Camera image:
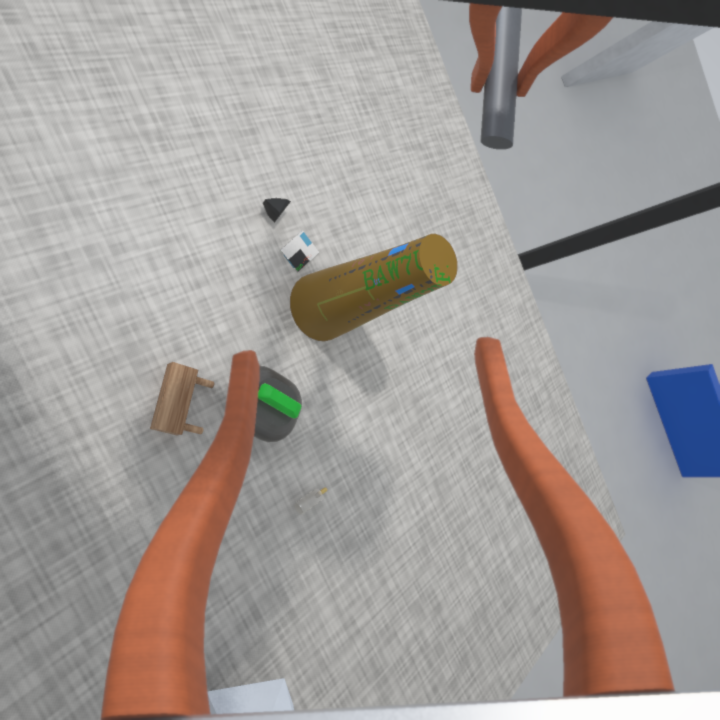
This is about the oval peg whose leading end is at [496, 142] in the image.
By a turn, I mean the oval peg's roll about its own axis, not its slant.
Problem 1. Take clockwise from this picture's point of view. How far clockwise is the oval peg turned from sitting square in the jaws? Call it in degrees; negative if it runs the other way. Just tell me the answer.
25.9
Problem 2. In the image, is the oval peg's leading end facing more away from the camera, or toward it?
Toward
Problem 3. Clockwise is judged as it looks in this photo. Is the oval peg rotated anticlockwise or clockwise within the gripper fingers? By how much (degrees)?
Clockwise, 25.9°
